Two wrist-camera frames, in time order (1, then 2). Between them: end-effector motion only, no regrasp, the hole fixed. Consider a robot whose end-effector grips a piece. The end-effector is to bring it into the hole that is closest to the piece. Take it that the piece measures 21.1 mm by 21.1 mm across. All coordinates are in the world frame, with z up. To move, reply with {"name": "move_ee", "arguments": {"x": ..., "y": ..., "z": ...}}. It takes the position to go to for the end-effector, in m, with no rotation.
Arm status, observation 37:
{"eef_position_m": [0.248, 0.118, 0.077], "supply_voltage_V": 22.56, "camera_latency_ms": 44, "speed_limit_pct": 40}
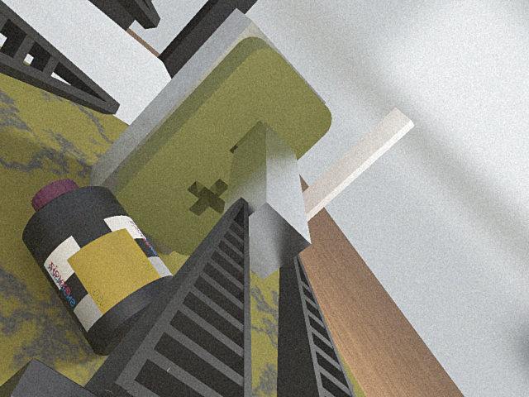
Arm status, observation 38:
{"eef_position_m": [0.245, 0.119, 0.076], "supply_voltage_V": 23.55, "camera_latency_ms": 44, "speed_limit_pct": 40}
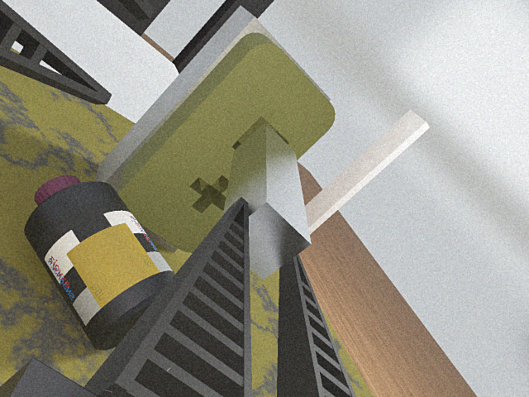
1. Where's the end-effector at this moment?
[0.245, 0.119, 0.076]
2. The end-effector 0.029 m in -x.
{"name": "move_ee", "arguments": {"x": 0.216, "y": 0.119, "z": 0.076}}
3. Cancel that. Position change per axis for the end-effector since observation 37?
[-0.003, 0.001, -0.001]
